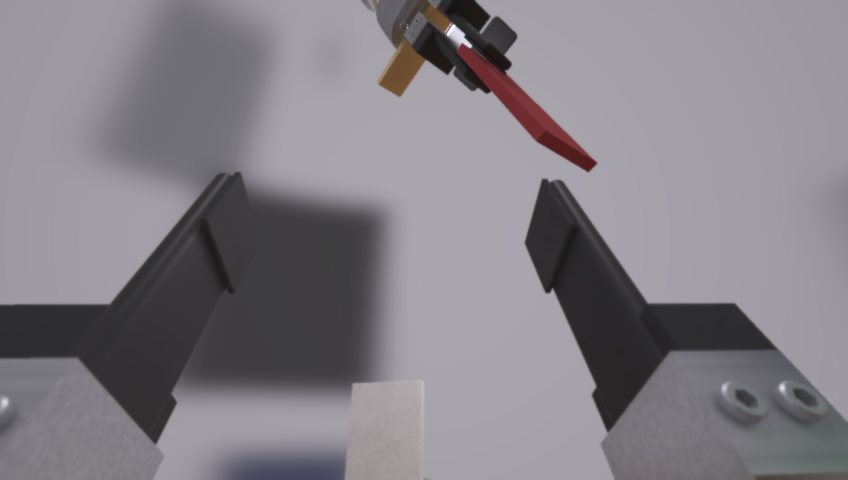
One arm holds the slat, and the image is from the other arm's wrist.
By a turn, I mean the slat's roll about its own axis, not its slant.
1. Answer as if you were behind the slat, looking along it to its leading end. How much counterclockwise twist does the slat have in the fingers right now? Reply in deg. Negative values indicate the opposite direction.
-4
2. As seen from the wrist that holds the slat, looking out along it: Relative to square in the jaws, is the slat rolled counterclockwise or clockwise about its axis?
clockwise
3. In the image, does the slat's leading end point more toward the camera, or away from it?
toward
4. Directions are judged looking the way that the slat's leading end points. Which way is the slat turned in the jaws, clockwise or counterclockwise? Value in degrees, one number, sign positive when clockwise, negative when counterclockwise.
4
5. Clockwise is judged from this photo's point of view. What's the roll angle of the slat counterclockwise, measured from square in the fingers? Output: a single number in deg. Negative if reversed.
4
